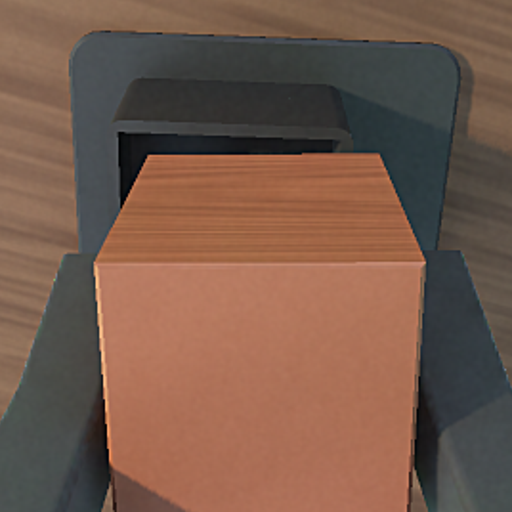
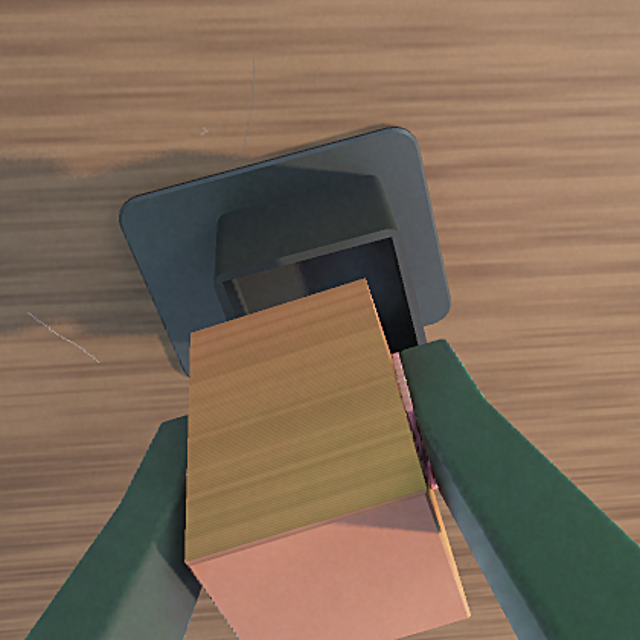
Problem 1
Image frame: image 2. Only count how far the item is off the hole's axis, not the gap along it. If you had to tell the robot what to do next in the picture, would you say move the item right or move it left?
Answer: I'd say move it right.

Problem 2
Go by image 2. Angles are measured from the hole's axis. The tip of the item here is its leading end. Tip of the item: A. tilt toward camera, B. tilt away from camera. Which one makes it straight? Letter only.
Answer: B

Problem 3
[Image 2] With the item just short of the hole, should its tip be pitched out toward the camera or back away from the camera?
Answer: Back away from the camera

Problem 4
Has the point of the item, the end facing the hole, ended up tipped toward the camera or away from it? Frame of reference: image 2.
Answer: Toward the camera

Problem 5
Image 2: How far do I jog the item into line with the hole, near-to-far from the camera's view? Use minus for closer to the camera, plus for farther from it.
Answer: -1.4 mm

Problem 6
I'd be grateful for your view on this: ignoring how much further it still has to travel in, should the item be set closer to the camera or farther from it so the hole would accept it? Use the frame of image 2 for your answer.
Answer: closer

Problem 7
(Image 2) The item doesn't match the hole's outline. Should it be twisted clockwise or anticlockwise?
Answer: clockwise

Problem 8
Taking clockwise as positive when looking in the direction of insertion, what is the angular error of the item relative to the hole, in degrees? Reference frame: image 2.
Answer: -3°

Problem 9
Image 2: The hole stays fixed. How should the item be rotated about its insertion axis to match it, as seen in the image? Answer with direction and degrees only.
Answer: clockwise 3 degrees

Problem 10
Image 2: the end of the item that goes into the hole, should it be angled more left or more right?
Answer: right
